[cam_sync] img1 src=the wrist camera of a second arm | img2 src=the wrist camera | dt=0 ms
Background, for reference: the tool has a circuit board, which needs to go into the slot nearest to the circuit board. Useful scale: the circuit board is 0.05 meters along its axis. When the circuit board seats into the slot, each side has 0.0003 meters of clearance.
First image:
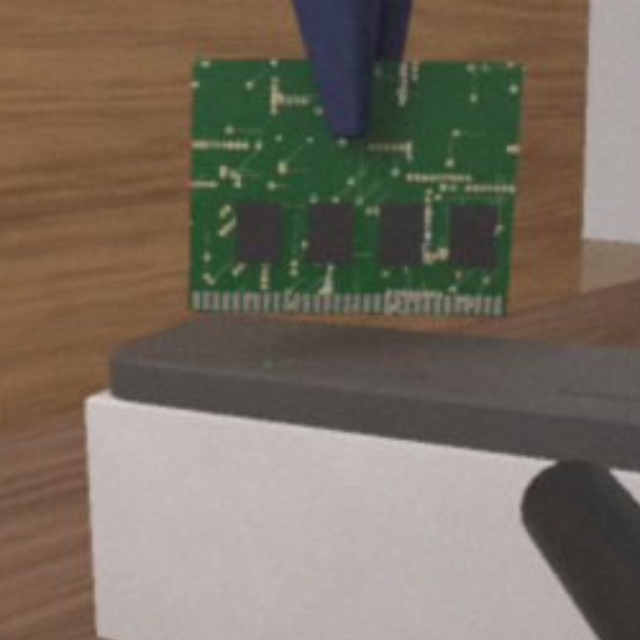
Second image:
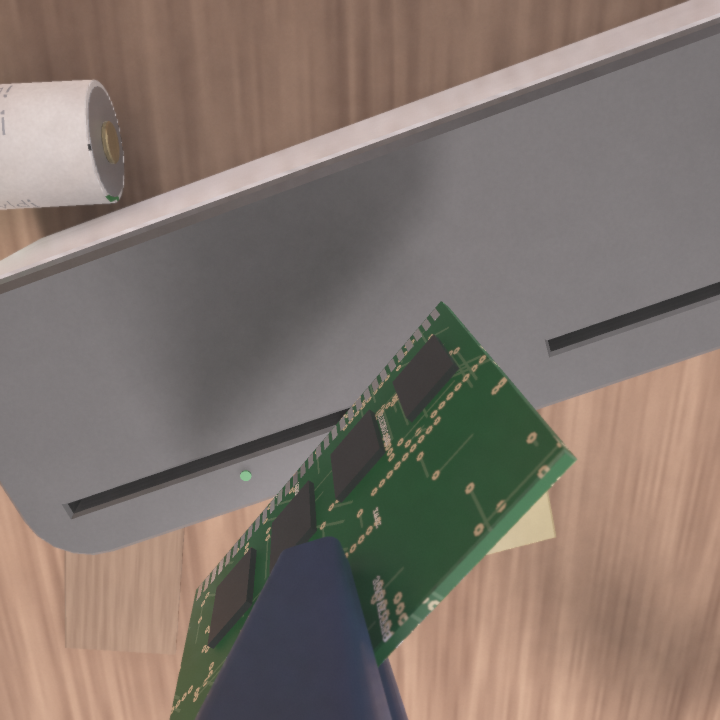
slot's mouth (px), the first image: (279, 360)
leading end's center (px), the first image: (347, 313)
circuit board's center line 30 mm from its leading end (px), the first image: (353, 162)
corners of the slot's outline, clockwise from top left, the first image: (149, 348), (155, 346), (427, 375), (422, 377)
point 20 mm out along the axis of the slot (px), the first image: (277, 265)
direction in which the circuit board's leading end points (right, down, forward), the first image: [-0.01, 0.98, 0.18]
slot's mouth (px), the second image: (235, 454)
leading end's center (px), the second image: (315, 455)
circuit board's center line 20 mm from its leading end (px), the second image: (320, 525)
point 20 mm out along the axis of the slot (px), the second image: (222, 520)
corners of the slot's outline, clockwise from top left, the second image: (68, 504), (403, 391), (407, 402), (74, 514)
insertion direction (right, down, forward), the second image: [-0.07, -0.37, 0.93]
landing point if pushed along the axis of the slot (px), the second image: (314, 424)
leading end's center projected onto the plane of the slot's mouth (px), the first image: (347, 367)

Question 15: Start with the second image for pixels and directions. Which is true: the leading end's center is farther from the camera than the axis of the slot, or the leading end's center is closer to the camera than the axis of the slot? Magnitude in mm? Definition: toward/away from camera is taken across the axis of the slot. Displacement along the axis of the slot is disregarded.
closer, 7 mm

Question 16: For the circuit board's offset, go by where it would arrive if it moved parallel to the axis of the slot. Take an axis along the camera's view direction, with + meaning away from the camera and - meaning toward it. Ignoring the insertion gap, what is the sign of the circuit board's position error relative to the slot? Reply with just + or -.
-

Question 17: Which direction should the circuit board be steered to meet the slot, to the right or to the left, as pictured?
It should be steered to the left.

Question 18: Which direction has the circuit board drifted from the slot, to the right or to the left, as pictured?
It has drifted to the right.

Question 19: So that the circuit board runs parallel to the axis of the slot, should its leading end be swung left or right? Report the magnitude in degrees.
right, 1°

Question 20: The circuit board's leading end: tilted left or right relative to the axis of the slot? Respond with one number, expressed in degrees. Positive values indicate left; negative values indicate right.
1

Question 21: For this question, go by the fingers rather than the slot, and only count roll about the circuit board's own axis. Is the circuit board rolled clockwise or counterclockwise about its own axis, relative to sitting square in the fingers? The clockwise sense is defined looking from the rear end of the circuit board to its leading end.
counterclockwise

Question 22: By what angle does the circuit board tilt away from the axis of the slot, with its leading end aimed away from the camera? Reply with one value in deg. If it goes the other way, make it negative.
2

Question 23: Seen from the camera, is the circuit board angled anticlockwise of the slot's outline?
Yes

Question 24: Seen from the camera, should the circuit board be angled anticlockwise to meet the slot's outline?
No

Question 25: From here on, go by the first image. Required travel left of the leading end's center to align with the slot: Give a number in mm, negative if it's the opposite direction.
14

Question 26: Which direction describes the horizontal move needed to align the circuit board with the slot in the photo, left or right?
Left
